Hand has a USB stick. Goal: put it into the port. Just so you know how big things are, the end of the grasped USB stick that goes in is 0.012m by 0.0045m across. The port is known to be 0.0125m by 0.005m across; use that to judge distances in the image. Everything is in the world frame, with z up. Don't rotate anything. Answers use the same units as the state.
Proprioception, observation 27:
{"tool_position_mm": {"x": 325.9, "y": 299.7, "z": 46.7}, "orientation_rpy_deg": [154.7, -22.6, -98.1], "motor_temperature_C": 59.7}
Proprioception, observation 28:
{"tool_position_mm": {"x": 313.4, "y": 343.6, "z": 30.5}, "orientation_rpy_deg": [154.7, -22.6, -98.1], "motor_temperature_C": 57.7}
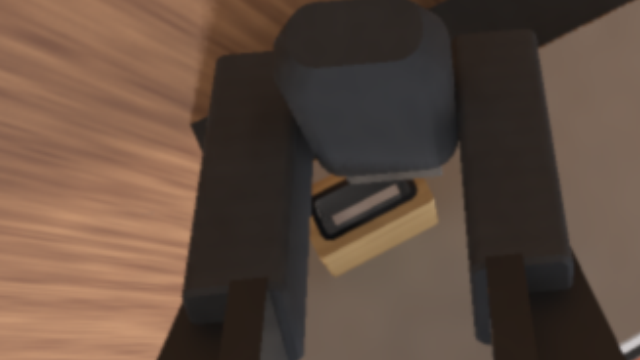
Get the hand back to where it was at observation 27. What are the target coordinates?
{"x": 325.9, "y": 299.7, "z": 46.7}
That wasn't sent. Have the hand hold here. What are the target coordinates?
{"x": 313.4, "y": 343.6, "z": 30.5}
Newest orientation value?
[154.7, -22.6, -98.1]
